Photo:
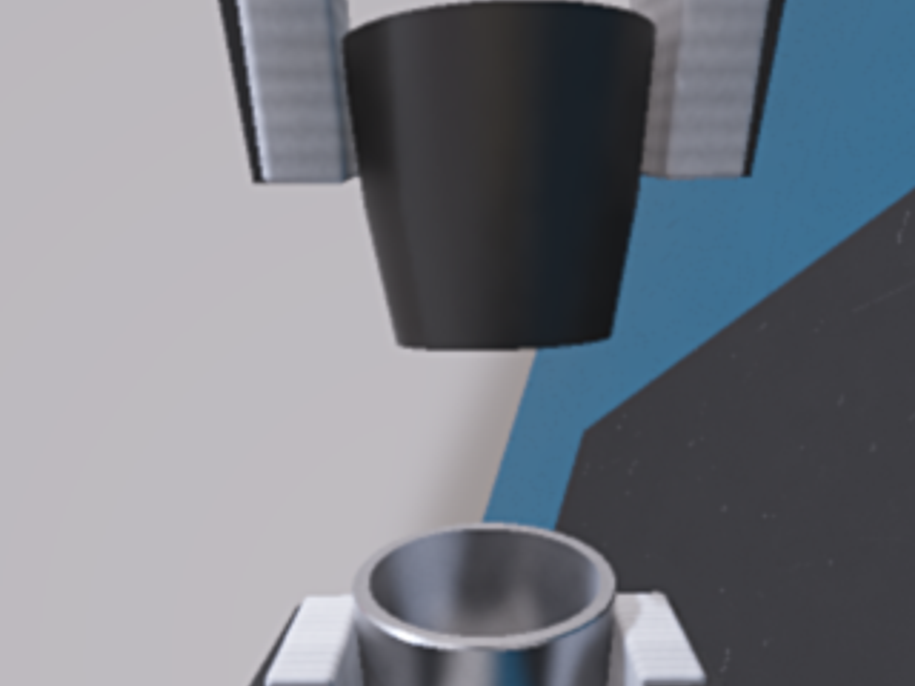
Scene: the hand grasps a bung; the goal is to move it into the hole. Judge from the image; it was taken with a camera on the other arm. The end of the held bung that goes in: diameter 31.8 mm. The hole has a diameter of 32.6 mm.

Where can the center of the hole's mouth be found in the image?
(484, 576)
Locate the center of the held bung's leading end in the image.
(503, 339)
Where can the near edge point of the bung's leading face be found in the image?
(504, 351)
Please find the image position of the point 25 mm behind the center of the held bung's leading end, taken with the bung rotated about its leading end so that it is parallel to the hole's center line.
(504, 91)
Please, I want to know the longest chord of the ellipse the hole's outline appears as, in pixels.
233 px
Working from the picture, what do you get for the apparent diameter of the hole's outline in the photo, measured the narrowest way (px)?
109 px
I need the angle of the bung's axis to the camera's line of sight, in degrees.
84.6 degrees
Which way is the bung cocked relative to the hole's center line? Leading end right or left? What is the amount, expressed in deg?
right, 1.6 degrees
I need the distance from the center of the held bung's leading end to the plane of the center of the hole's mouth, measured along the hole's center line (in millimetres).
30 mm
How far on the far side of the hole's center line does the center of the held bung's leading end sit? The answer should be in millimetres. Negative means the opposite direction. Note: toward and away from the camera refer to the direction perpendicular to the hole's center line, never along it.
6
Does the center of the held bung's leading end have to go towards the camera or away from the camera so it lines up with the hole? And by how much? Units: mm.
towards, 6 mm
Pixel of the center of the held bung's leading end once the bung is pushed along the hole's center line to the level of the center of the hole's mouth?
(502, 556)
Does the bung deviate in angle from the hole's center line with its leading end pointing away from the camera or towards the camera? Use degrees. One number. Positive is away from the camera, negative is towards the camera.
-5.8
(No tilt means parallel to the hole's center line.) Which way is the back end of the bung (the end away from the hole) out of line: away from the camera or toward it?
Away from the camera
